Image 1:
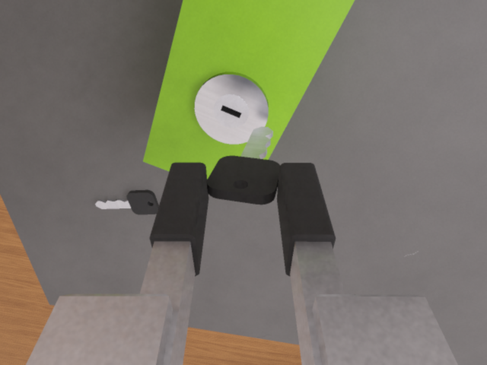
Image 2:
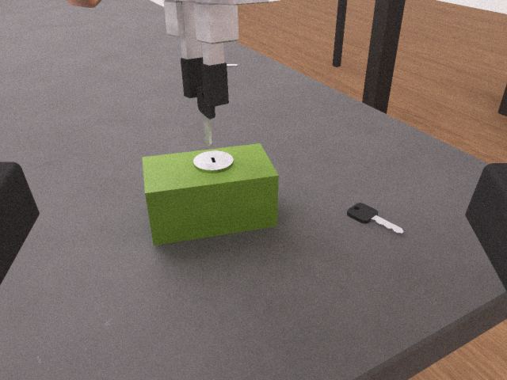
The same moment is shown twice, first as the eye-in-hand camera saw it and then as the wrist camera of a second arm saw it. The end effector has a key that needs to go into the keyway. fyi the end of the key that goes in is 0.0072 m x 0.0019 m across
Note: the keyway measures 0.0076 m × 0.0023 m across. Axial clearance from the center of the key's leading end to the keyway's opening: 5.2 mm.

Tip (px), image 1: (264, 129)
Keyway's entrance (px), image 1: (231, 111)
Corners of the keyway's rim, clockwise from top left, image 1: (222, 104), (241, 113), (239, 118), (220, 110)
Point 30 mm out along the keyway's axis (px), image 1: (217, 153)
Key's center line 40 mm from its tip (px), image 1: (239, 191)
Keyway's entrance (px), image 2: (213, 160)
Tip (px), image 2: (208, 144)
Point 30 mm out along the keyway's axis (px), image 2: (210, 119)
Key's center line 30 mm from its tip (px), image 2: (206, 107)
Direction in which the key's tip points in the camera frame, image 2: [-0.02, 0.77, 0.64]
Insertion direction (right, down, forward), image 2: [0.01, 0.84, 0.54]
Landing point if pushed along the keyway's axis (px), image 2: (208, 151)
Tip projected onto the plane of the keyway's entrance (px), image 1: (265, 122)
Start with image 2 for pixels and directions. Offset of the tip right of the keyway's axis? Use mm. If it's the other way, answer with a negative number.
-3.0
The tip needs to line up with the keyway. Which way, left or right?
Right
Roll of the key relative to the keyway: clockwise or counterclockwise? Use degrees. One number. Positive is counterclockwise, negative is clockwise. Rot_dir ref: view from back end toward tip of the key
22
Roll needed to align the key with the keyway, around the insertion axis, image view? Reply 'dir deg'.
cw 22
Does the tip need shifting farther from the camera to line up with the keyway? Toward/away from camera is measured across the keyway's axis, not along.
No
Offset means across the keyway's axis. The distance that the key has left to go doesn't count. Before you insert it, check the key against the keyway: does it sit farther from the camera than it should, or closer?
Farther
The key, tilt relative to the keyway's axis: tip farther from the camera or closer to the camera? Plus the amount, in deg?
Farther, 7°
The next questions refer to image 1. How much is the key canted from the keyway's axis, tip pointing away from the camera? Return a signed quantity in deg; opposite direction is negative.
2
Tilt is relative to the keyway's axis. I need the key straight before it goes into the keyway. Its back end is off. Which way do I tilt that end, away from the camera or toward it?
Away from the camera.
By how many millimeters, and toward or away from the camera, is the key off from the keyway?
1.4 mm away from the camera.
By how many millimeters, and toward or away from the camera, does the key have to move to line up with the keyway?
1.4 mm toward the camera.
